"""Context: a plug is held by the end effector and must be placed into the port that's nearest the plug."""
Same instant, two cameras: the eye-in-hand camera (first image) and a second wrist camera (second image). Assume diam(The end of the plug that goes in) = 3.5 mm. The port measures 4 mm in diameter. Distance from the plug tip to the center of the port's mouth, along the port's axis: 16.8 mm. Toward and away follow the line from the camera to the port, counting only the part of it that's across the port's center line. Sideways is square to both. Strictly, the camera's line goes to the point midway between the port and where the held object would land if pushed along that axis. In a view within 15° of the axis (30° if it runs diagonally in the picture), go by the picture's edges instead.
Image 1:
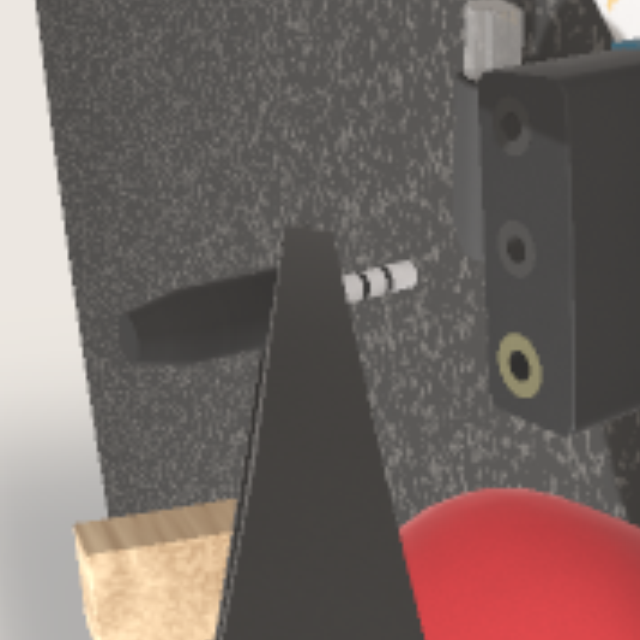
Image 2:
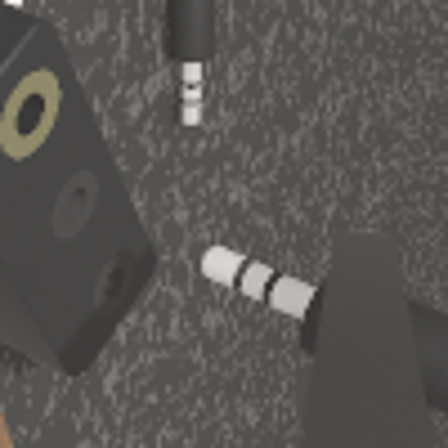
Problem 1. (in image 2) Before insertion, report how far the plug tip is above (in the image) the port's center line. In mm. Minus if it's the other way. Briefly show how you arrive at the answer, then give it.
Tip at (208, 259), port at (74, 204)
Gap along the axis ≈ 16.8 mm
Pushed straight in, it lands at (78, 200)
Its miss has a component of 5.5 px up in the image
Scale that way ≈ 9.25 px/mm
Offset = 5.5 / 9.25 = 0.6 mm
Answer: 0.6

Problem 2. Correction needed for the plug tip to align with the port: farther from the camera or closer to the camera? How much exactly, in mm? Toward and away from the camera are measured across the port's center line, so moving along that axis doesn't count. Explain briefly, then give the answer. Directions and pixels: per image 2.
Image 2: tip at (208, 259), port at (74, 204)
Image 1: tip at (412, 273), port at (516, 248)
Let g be the gap along the axis, d the offset away from image 2's camera, and s the offset downward in image 2
s ≈ -0.6 mm
In image 2 it looks 14.7 mm out along the axis: 0.87 g + 0.5 d = 14.7
In image 1 it looks -0.3 mm across the axis (down is positive): -1.0 d - 0.05 s = -0.3
Solving: g = 16.7 mm, d = 0.3 mm
Answer: closer, 0.3 mm
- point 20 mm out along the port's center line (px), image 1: (394, 279)
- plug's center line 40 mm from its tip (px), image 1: (128, 338)
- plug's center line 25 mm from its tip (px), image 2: (421, 352)
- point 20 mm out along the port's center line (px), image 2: (230, 275)
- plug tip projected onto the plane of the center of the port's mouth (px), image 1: (513, 247)

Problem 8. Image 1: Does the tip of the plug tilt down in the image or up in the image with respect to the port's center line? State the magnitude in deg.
0 deg
